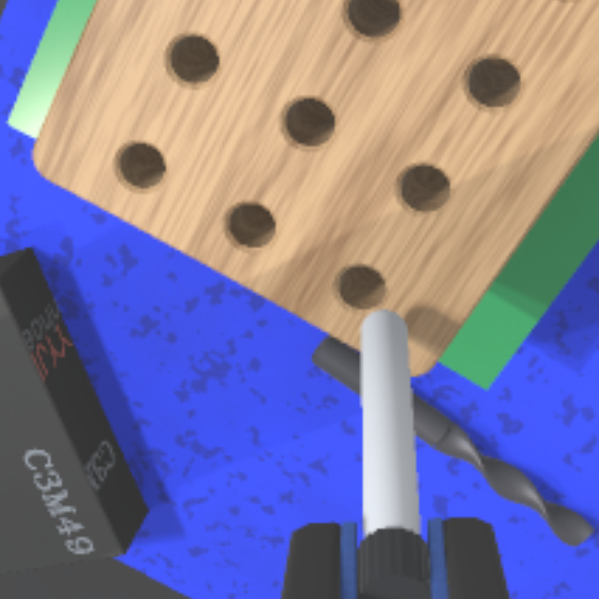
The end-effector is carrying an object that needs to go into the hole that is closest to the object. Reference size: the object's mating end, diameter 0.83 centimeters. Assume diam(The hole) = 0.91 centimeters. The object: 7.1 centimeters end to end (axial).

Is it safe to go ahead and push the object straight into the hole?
No. Swing the object's tail end 11° left, pivoting on its tip. Shift the object 6.4 mm left and 1.0 mm to the near side. Then guide it straight in.
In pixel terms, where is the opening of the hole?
[361, 289]
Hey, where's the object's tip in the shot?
[384, 327]
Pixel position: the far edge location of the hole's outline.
[353, 309]
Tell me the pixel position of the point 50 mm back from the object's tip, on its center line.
[391, 502]
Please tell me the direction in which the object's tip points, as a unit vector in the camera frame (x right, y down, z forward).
[0.00, -0.70, 0.71]
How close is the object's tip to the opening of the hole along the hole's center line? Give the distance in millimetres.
9.0 mm
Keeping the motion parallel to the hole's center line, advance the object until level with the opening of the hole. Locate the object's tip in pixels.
[391, 306]
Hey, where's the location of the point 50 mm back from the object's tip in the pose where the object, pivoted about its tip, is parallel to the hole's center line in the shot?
[330, 475]
